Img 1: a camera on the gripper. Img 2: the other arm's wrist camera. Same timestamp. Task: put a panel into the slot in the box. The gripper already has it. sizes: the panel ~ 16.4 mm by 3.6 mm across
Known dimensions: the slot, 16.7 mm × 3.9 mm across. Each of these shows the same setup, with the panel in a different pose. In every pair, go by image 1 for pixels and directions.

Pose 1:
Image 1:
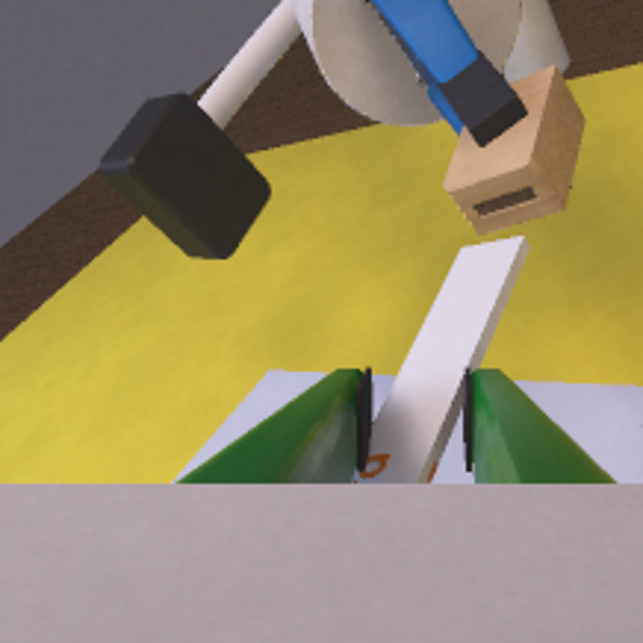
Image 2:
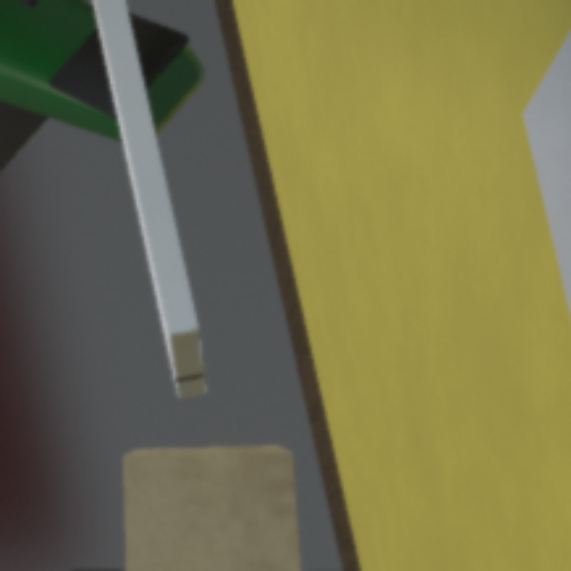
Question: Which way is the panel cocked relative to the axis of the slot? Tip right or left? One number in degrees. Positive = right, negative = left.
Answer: 6
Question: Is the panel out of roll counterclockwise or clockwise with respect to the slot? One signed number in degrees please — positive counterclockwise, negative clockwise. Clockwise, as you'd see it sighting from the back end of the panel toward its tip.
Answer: -5
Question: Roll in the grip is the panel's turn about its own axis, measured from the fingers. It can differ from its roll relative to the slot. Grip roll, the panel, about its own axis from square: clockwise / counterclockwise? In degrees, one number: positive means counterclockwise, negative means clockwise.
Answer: 26
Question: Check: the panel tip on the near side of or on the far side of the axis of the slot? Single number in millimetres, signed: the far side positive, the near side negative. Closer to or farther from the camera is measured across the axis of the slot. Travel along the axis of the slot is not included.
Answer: -2.6
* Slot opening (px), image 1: [504, 202]
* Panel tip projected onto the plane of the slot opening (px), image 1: [509, 195]

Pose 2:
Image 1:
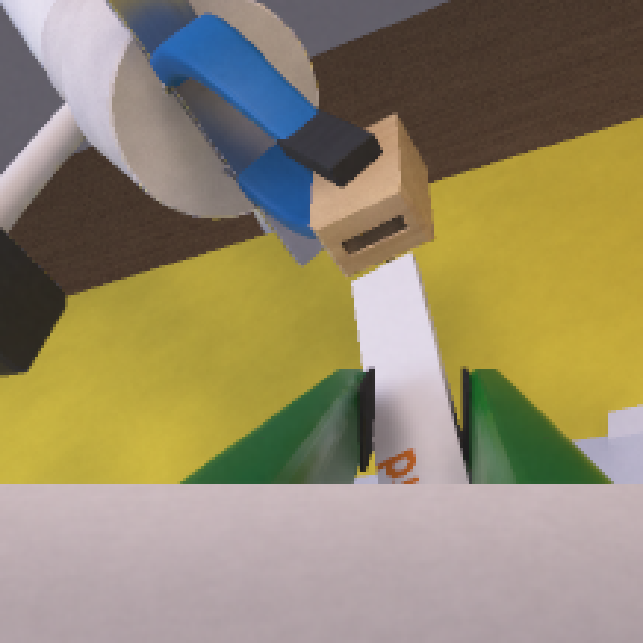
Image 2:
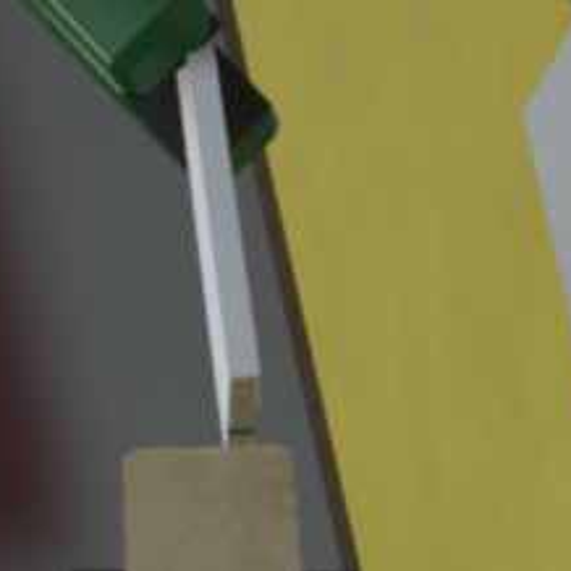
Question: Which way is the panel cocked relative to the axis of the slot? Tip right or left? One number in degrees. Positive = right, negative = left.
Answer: -5
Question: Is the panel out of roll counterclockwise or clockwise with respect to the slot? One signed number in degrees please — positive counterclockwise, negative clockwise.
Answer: -1
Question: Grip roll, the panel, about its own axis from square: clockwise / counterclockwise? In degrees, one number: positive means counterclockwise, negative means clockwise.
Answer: 25
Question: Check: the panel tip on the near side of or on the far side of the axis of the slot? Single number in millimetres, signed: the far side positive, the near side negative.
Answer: 4.1
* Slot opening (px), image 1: [374, 236]
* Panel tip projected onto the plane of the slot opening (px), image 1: [383, 250]

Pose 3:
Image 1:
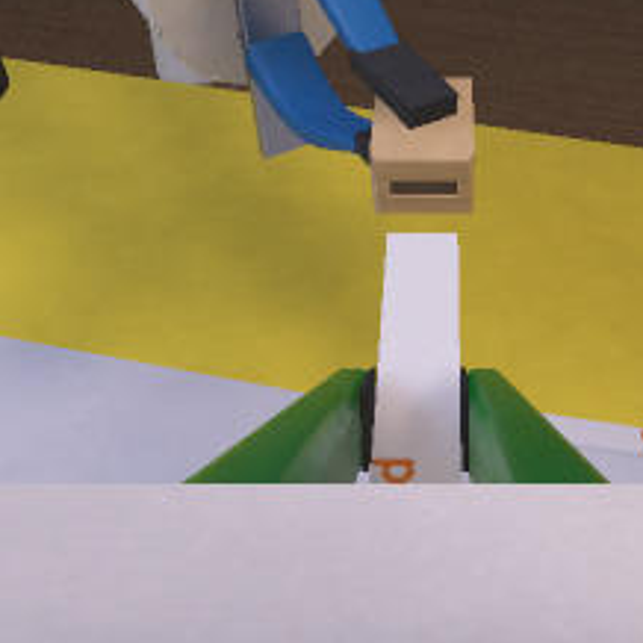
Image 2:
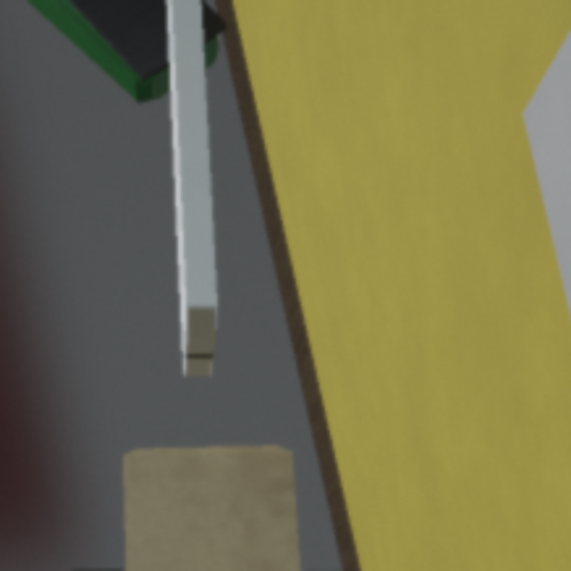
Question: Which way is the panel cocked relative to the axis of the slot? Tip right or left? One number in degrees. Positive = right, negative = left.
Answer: 0
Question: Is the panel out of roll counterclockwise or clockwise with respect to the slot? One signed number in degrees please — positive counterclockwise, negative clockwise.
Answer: 0
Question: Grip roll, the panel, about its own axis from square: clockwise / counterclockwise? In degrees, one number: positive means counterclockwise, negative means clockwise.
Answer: 0
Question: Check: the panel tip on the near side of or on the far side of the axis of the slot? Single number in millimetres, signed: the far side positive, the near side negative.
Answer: 0.0
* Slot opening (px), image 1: [424, 189]
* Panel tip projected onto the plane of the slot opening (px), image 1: [424, 189]
